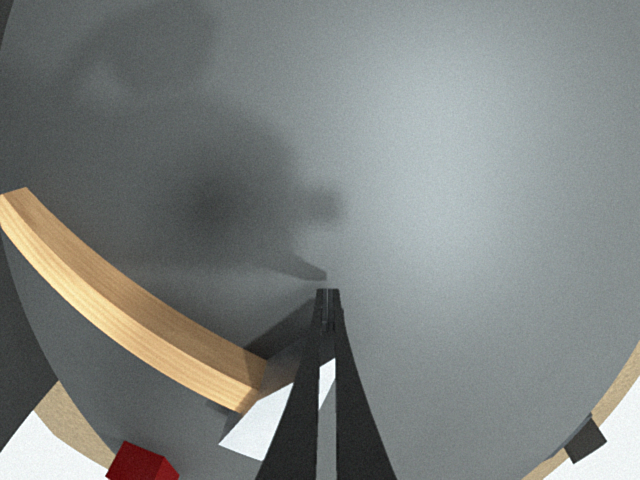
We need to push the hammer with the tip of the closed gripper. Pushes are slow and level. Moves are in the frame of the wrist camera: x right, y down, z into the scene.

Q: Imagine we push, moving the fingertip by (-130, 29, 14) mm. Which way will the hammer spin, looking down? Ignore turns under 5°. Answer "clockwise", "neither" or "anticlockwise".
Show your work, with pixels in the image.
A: The push goes from (327, 292) to (111, 322).
In the image, it goes mostly left.
The center of mass is at (253, 396). Projected to the push's height, it's at (255, 390).
The push's line passes above the center of mass.
Pushing left, above the center of mass, turns it counterclockwise.
Answer: anticlockwise
